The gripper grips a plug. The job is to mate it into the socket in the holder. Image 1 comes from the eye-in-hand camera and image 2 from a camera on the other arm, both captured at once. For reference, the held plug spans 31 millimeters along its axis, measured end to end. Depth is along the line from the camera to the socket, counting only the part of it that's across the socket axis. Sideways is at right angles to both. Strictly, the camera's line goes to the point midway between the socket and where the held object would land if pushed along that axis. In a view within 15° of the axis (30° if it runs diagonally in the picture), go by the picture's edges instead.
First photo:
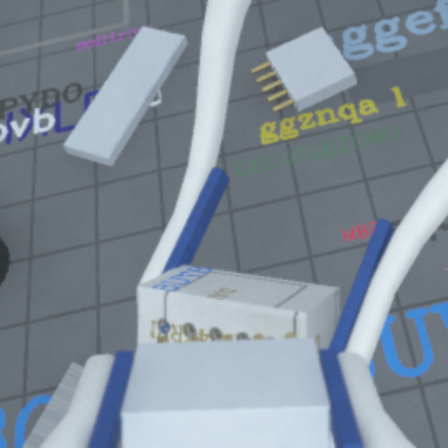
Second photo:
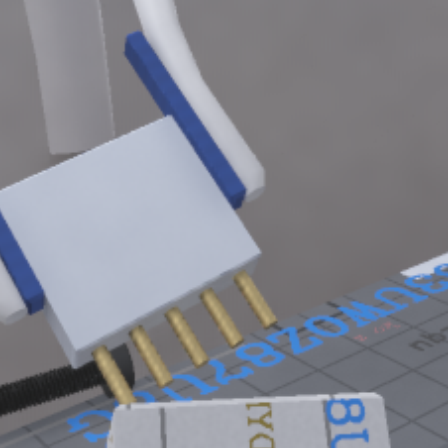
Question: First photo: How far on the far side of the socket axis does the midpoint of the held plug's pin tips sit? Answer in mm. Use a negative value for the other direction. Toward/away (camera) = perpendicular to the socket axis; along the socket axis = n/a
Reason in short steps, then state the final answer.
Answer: The first photo: leading end at [226, 340], socket at [215, 336]
The second photo: leading end at [202, 364], socket at [243, 410]
Let g be the gap along the axis, d the offset away from the first photo's camera, and s the offset downward in the first photo
s ≈ 1.6 mm
In the first photo it looks -1.3 mm out along the axis: 0.55 g + 0.83 d - 0.01 s = -1.3
In the second photo it looks 5.7 mm out along the axis: 0.97 g - 0.18 d - 0.17 s = 5.7
Solving: g = 5.2 mm, d = -5.0 mm
Answer: -5.0
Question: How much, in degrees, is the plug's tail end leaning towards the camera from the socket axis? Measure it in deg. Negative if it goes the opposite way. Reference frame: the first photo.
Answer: 22
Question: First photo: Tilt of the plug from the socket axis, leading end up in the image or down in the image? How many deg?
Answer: Up, 17°
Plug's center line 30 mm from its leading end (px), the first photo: [226, 430]
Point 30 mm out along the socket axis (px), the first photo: [112, 404]
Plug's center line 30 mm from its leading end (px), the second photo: [86, 170]
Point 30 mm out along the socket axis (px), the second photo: [225, 186]
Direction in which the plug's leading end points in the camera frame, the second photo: [0.54, 0.74, -0.41]
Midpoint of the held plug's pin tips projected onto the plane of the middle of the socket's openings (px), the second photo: [205, 408]
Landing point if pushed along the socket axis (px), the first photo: [241, 330]
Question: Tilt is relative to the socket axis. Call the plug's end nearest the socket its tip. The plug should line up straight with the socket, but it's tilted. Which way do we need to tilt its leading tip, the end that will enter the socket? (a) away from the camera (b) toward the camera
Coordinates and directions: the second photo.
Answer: b
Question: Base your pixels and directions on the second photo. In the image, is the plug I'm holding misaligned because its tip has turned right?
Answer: Yes
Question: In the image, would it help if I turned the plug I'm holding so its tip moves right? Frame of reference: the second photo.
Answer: No
